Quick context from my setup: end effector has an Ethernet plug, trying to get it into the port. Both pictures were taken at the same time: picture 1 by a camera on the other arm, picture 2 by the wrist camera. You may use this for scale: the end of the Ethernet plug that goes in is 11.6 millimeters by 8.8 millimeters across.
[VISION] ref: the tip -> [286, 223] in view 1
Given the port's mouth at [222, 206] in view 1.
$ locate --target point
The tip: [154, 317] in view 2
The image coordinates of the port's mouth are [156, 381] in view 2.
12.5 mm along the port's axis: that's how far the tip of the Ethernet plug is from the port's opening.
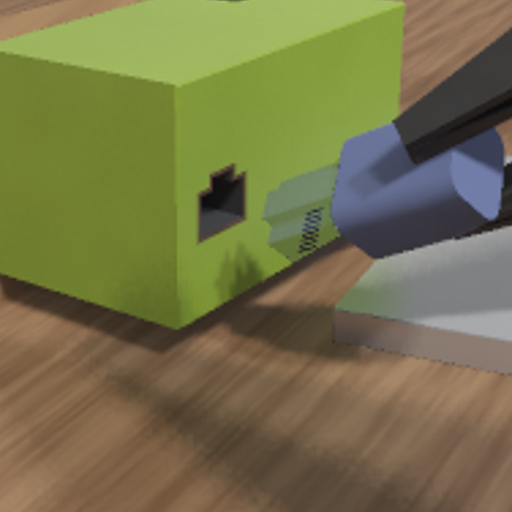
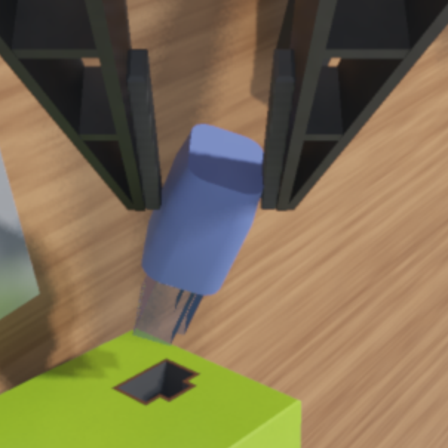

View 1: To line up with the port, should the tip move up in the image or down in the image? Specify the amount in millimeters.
0.1 mm up
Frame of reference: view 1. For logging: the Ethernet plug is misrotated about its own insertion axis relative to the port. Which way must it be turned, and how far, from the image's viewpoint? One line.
clockwise 42 degrees
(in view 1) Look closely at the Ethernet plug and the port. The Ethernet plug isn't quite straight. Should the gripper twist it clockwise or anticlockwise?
clockwise
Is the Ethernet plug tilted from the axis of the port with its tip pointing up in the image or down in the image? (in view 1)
down
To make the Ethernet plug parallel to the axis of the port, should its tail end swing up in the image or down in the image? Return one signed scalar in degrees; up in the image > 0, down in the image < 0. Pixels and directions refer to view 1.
-24
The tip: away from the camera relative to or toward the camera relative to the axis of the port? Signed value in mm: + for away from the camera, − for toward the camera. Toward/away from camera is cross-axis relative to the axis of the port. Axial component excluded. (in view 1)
-0.1
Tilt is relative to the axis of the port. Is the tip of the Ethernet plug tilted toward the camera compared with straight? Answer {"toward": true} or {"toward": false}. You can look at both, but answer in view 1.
{"toward": false}
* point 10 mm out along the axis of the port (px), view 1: [273, 219]
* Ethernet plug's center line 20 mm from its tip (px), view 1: [388, 190]
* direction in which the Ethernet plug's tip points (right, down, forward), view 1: [-0.69, 0.21, 0.69]
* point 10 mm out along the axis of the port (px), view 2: [154, 330]
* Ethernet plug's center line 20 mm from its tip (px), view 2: [192, 233]
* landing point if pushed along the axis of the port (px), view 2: [157, 380]
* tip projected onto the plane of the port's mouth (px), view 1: [221, 207]
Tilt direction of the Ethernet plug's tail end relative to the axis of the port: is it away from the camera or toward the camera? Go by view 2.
toward
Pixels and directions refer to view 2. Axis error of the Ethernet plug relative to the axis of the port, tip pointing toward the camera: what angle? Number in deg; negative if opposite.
-20
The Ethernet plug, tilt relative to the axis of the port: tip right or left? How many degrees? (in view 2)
19° left
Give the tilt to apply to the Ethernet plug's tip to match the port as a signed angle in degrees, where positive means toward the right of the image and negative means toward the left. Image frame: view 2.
+19°
